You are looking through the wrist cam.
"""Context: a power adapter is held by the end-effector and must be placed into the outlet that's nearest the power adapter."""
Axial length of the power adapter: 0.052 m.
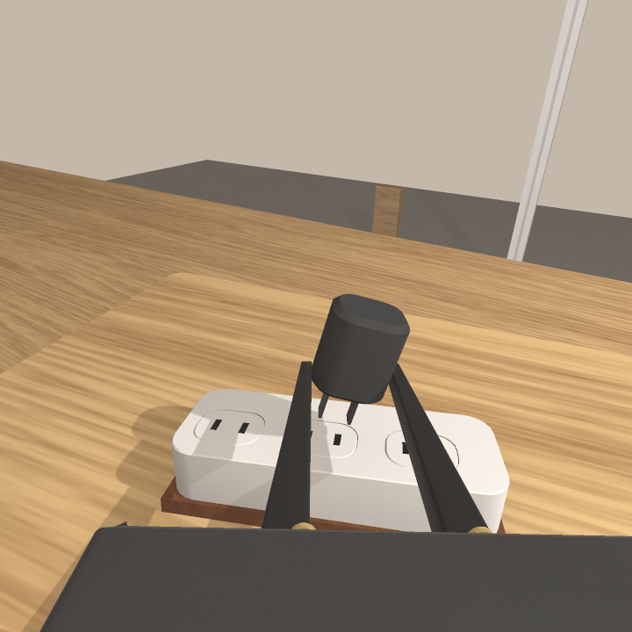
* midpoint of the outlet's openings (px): (322, 437)
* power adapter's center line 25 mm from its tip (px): (351, 368)
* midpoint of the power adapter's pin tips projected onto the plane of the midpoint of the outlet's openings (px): (332, 436)
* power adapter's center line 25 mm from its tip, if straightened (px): (336, 365)
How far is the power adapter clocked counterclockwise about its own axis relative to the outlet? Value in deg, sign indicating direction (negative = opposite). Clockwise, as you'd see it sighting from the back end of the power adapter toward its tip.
+9
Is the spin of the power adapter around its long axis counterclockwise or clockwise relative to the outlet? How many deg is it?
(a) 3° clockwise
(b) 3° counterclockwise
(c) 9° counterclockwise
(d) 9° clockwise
c
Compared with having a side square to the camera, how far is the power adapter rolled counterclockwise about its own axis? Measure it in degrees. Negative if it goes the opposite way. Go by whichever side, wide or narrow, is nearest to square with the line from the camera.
+14
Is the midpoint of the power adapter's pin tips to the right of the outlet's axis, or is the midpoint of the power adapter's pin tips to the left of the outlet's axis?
right
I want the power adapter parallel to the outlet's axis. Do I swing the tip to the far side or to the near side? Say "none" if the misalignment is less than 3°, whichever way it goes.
none
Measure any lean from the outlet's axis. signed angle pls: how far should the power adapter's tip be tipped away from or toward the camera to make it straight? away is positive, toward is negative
-2°
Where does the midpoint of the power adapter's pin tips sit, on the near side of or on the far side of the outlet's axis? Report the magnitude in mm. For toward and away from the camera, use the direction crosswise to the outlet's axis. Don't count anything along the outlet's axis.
far side, 1.2 mm
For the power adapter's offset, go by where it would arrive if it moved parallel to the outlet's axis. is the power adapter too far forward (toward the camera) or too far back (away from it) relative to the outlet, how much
too far back, 1.2 mm
